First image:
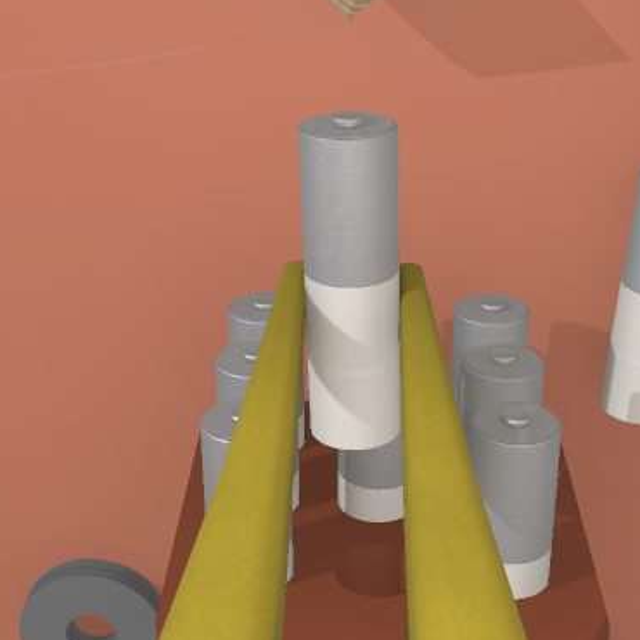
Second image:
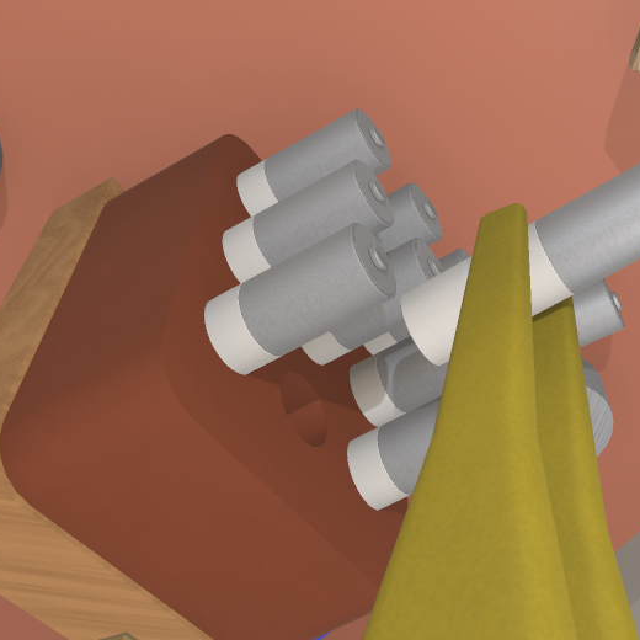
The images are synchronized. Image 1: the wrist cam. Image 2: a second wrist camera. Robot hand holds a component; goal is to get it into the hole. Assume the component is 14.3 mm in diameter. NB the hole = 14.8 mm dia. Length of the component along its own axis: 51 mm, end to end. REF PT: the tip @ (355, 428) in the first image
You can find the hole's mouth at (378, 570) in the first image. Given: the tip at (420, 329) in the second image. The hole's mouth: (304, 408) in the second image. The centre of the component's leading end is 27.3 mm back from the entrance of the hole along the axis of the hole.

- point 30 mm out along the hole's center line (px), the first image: (380, 414)
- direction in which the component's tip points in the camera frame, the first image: [0.03, 0.90, 0.43]
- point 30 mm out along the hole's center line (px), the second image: (444, 337)
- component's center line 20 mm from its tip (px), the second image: (517, 277)
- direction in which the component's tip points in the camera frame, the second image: [-0.86, 0.49, 0.16]
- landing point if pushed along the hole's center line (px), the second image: (292, 395)
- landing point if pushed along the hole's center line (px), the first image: (354, 569)

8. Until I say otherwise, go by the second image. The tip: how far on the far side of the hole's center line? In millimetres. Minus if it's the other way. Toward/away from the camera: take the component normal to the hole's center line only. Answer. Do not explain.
-2.3

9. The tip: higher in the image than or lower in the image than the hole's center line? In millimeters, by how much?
3.2 mm higher

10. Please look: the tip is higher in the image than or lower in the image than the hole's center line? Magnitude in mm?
3.2 mm higher

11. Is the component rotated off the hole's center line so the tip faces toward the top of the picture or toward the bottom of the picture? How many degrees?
1° down
